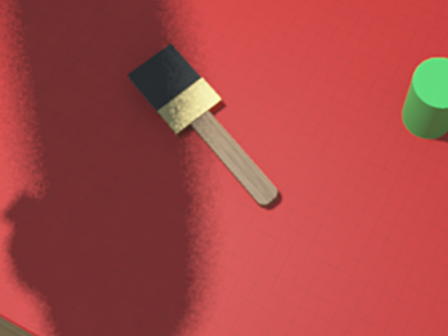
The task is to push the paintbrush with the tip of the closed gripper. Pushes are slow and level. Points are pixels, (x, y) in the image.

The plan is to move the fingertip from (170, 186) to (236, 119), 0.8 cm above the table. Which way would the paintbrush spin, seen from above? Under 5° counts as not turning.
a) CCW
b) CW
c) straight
a
